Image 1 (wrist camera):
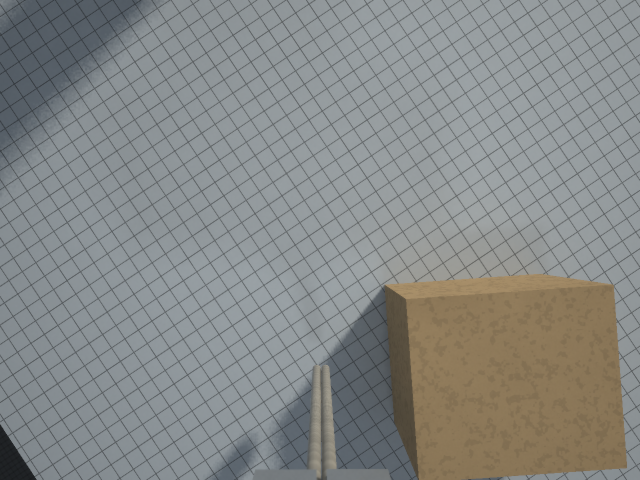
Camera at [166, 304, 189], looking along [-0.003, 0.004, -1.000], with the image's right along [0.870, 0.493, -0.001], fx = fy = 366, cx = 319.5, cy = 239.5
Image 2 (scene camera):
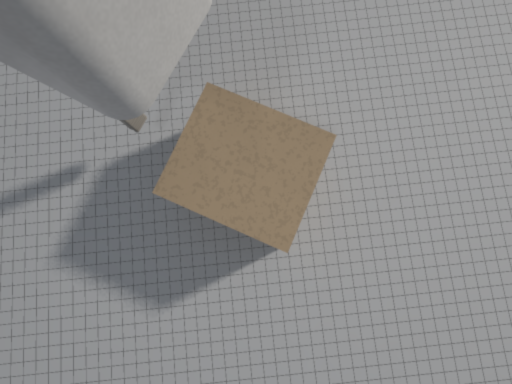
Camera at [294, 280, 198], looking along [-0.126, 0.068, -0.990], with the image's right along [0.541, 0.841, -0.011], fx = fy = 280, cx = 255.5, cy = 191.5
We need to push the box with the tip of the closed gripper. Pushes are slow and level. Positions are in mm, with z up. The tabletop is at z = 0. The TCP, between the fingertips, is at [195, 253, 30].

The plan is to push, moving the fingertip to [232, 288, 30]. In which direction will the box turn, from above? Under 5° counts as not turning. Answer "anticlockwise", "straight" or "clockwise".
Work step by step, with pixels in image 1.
The push goes from [321, 378] to [434, 350].
In image 1, it goes mostly right.
The center of mass is at [488, 363]. Projected to the push's height, it's at [494, 367].
The push's line passes above the center of mass.
Pushing right, above the center of mass, turns it clockwise.
Answer: clockwise

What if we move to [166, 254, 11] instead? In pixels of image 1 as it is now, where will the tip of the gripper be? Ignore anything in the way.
[269, 333]

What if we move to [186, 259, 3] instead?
[311, 339]
